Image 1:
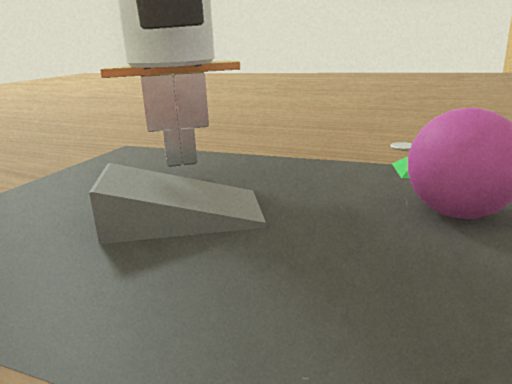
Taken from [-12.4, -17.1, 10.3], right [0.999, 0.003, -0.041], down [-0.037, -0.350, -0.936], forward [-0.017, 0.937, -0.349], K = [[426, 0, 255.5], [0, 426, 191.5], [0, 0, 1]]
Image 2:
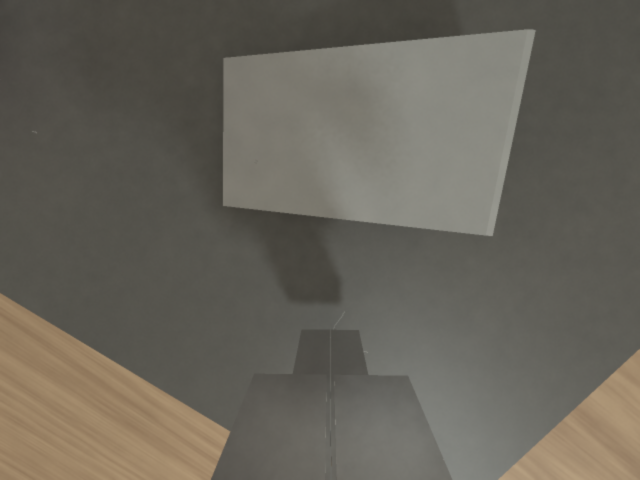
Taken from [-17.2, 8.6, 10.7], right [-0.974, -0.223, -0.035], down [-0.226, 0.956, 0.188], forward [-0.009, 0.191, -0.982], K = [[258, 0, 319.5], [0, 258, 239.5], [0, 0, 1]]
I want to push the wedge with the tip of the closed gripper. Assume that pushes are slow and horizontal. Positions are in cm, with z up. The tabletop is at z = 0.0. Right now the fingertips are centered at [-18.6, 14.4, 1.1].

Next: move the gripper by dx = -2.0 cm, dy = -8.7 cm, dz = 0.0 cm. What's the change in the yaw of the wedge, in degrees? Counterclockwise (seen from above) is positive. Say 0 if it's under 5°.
27

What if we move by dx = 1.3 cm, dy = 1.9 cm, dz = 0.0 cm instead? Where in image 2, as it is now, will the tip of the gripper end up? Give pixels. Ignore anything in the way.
[288, 372]

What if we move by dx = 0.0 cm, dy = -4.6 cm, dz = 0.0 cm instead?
[358, 228]
